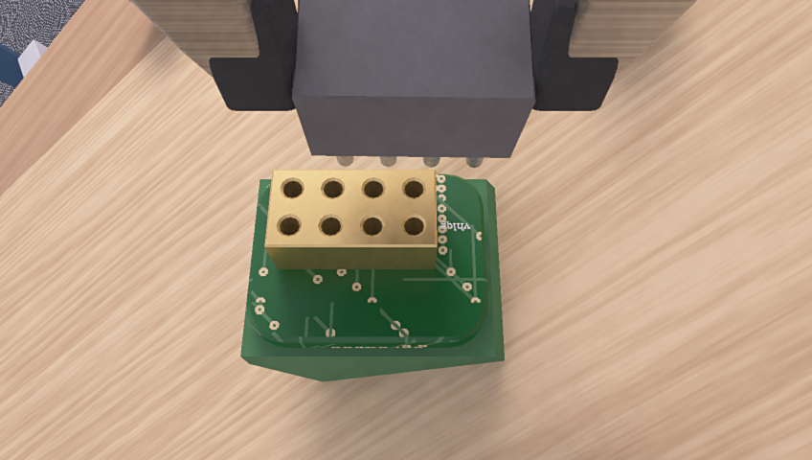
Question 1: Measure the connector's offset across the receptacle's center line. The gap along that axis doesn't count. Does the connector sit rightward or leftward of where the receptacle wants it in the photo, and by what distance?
Rightward, 12.2 mm

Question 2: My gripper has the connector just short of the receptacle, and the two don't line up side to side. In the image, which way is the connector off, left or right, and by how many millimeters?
Right, 12.2 mm

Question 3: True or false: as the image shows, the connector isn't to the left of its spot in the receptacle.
True

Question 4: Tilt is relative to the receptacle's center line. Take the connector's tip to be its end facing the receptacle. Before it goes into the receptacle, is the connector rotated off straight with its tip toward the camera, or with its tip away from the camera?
It's rotated with its tip away from the camera.

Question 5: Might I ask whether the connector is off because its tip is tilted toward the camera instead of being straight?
No

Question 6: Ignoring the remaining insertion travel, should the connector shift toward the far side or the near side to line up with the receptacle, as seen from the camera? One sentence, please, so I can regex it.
It should shift toward the near side.

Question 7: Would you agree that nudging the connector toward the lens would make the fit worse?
No
